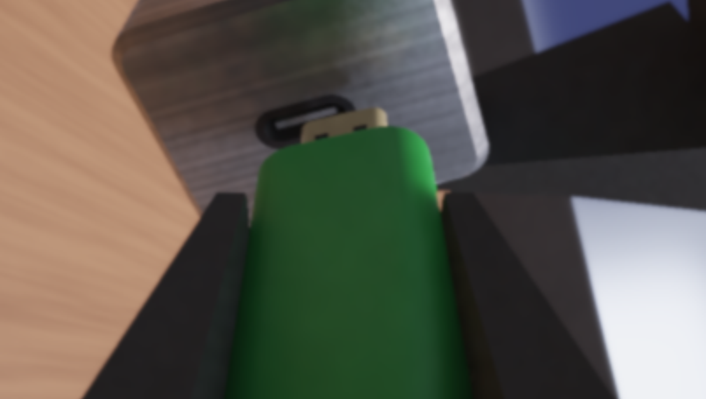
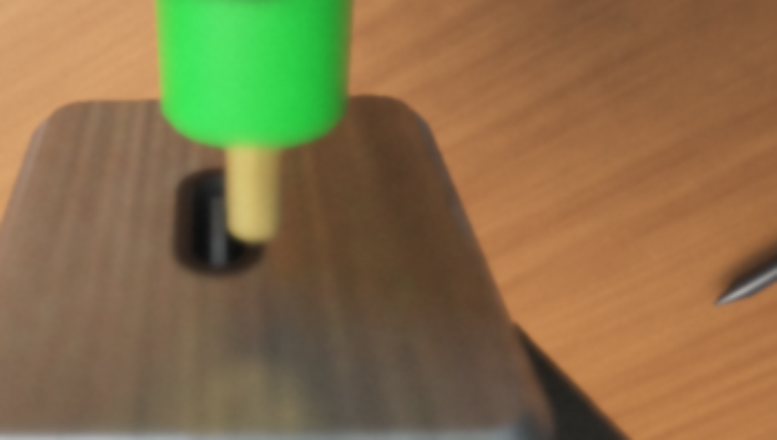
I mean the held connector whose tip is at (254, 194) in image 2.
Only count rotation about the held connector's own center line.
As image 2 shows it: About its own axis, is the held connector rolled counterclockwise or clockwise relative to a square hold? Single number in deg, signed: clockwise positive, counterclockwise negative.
-15
